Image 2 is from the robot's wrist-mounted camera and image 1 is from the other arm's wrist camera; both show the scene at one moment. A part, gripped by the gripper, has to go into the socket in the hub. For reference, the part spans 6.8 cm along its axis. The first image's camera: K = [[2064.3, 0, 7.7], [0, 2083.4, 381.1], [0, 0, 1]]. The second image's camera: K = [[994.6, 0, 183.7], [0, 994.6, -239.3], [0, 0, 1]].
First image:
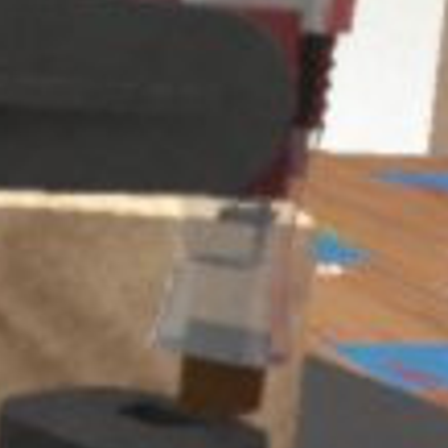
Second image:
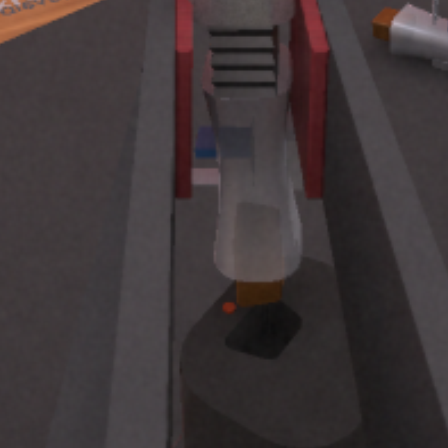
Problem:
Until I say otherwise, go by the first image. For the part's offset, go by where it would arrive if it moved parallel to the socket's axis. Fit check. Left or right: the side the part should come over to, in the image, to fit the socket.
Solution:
Left
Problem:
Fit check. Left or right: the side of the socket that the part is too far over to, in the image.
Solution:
Right
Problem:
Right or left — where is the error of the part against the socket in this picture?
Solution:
Right
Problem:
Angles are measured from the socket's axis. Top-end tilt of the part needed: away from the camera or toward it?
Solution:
The top end needs tilting 2° toward the camera.
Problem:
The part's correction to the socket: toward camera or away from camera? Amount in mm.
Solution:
Away from camera, 1 mm.
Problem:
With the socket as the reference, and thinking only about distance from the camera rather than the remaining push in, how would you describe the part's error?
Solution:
Closer to the camera than the target
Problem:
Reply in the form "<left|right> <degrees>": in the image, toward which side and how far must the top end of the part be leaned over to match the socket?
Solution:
left 2
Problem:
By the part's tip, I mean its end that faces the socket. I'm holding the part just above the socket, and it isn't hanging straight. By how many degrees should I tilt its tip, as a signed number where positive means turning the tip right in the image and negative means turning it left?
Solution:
2°
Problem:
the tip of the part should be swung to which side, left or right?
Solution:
right
